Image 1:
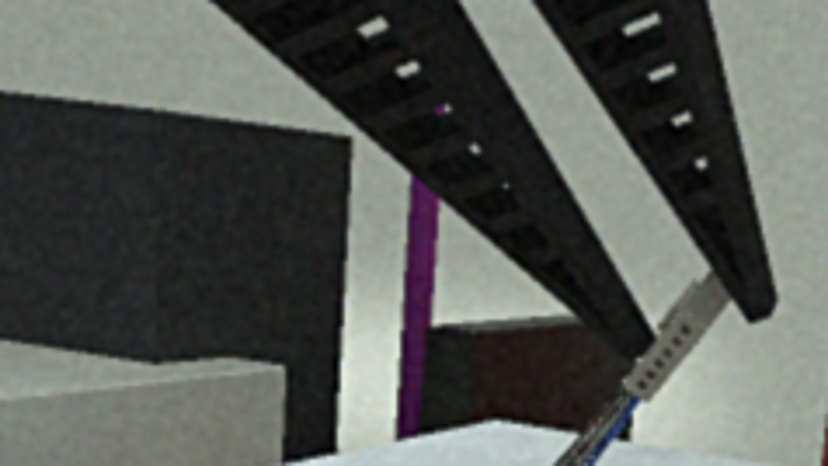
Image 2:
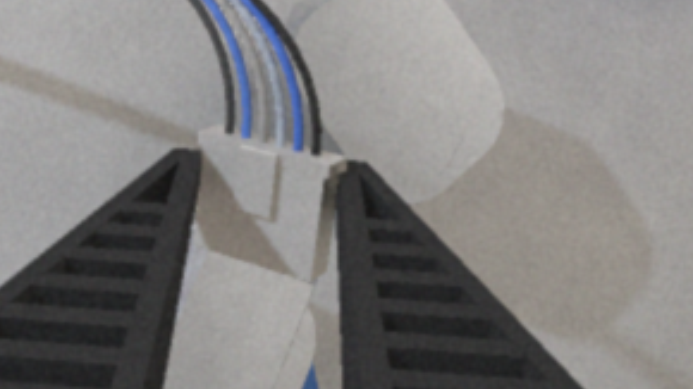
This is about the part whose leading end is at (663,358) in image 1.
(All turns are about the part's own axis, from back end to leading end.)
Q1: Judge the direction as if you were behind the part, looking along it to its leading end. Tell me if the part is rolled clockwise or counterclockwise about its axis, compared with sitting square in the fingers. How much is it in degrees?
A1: Clockwise, 28°
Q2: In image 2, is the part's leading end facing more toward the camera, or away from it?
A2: Away
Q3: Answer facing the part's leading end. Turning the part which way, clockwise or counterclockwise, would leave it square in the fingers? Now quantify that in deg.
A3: Clockwise, 28°
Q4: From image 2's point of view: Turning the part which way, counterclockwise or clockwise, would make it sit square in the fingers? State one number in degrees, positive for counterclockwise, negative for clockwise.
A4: 28
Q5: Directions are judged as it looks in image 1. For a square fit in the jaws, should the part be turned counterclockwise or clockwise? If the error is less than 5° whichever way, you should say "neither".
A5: Clockwise
